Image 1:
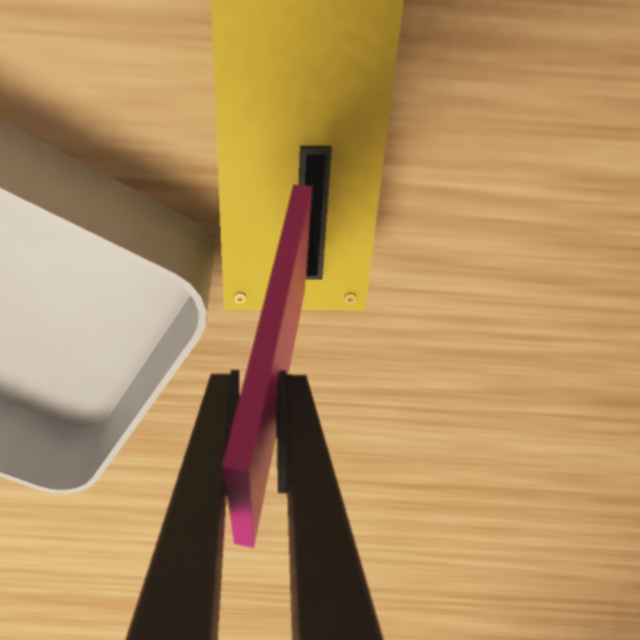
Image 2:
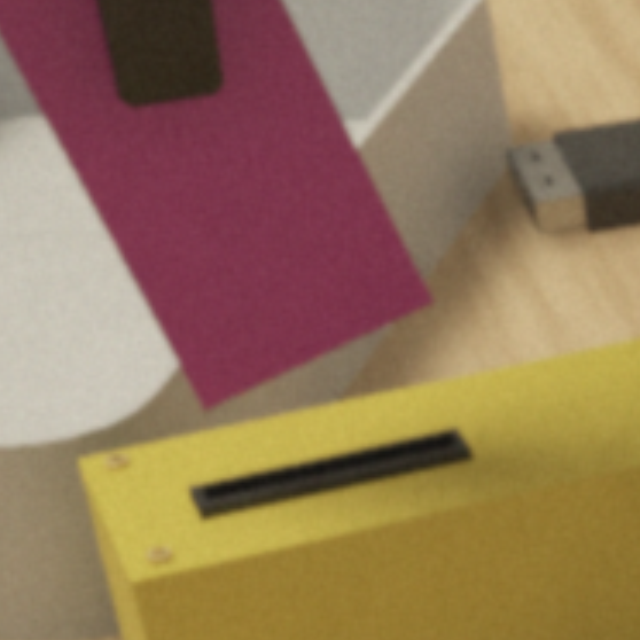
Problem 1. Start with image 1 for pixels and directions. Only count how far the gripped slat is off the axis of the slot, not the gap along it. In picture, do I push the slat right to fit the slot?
Yes
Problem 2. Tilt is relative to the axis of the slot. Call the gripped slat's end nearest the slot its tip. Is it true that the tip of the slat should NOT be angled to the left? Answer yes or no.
no
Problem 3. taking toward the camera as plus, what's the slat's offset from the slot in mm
+3 mm
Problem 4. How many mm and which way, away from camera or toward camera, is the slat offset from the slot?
3 mm toward the camera.
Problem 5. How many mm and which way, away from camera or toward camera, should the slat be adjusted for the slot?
3 mm away from the camera.
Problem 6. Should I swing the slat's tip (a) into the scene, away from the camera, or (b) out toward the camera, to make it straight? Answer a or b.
a
